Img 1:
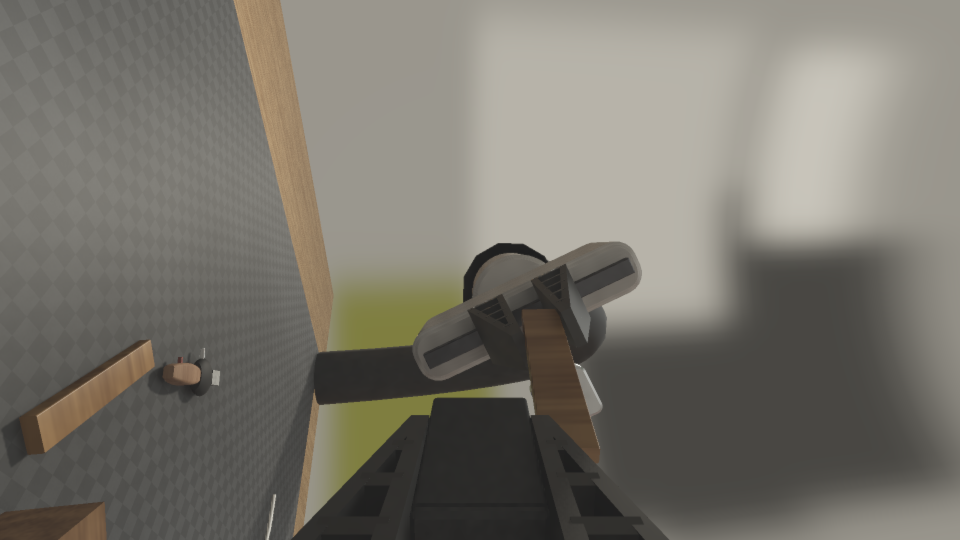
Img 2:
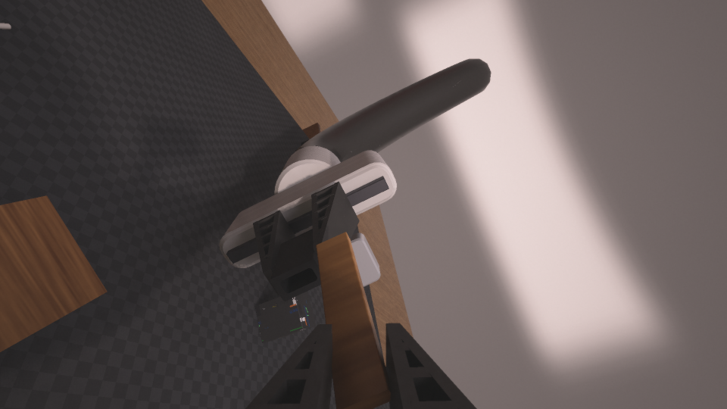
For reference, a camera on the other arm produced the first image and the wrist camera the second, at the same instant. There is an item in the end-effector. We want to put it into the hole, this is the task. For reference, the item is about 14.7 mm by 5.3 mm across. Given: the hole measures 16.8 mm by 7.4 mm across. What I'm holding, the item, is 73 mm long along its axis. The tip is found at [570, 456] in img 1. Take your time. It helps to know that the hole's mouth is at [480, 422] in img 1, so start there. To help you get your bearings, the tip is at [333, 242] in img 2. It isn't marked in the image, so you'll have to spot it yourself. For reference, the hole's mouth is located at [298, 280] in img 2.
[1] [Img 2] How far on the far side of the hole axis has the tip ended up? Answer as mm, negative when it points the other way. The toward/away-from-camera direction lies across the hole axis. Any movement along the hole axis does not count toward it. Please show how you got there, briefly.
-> Img 2: tip at [333, 242], hole at [298, 280]
Img 1: tip at [570, 456], hole at [480, 422]
Let g be the gap along the axis, d the offset away from img 2's camera, and s the offset to the right in img 2
s ≈ 14.4 mm
In img 2 it looks -18.0 mm out along the axis: 0.53 g + 0.85 d - 0.07 s = -18.0
In img 1 it looks 23.3 mm across the axis (right is positive): -0.52 d + 0.85 s = 23.3
Solving: g = 2.1 mm, d = -21.3 mm
Answer: -21.3
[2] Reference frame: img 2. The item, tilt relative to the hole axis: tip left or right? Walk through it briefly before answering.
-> Tip at [333, 242]
50 mm back along its center line: [351, 333]
If it were straight, that would be at [335, 313]
The difference has a component of 18.2 px right
At about 3.18 px/mm, that's 18.2 / 3.18 = 5.7 mm
Its back end leans asin(5.7 / 50) = 7° that way, so its tip points left
Answer: left
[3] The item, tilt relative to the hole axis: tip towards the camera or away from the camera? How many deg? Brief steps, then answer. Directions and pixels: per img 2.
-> Tip at [333, 242]
50 mm back along its center line: [351, 333]
If it were straight, that would be at [335, 313]
The difference has a component of 21.6 px away from the camera
At about 2.67 px/mm, that's 21.6 / 2.67 = 8.1 mm
Its back end leans asin(8.1 / 50) = 9° that way, so its tip points towards the camera
Answer: towards, 9 degrees
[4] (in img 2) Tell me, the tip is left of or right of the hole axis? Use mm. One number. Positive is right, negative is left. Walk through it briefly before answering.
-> Tip at [333, 242], hole at [298, 280]
Gap along the axis ≈ 1.7 mm
Pushed straight in, it lands at [333, 241]
Its miss has a component of 31.8 px right
Scale that way ≈ 2.21 px/mm
Offset = 31.8 / 2.21 = 14.4 mm
Answer: 14.4
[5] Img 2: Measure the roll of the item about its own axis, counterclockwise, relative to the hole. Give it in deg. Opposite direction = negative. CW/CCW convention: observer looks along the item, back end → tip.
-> -2
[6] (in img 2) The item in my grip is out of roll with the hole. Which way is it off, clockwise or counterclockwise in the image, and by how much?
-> Clockwise, by 2°.
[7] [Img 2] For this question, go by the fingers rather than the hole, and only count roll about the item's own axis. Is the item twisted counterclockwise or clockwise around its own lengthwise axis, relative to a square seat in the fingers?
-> counterclockwise
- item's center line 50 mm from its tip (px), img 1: [546, 347]
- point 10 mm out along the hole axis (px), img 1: [480, 402]
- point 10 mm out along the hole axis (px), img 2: [296, 293]
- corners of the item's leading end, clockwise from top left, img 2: [315, 245], [346, 231], [350, 240], [320, 253]
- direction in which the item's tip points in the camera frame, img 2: [-0.19, -0.48, 0.85]
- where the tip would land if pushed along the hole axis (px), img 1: [572, 460]
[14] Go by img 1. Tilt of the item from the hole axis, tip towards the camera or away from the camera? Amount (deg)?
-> away, 11 degrees
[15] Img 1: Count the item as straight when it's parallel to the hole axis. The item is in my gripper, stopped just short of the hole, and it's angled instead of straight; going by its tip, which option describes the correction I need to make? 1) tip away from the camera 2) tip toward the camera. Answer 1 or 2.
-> 2
